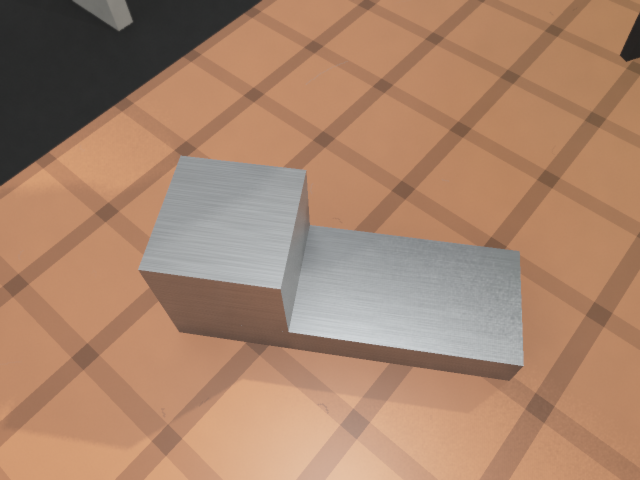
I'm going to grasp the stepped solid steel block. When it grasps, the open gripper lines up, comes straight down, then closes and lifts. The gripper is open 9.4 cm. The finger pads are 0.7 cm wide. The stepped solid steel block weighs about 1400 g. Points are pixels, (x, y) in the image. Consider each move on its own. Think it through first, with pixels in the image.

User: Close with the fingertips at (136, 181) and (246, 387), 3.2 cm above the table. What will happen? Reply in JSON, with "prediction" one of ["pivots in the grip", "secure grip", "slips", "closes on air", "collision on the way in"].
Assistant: Way in: clear.
The fingers overlap it by 2.0 cm from their tips.
They meet a corner or a slope.
That's too steep for friction to hold.
Answer: {"prediction": "slips"}

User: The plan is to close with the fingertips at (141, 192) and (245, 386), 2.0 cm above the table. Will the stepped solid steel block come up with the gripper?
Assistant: Way in: clear.
The fingers overlap it by 3.3 cm from their tips.
They meet a corner or a slope.
That's too steep for friction to hold.
Answer: No.
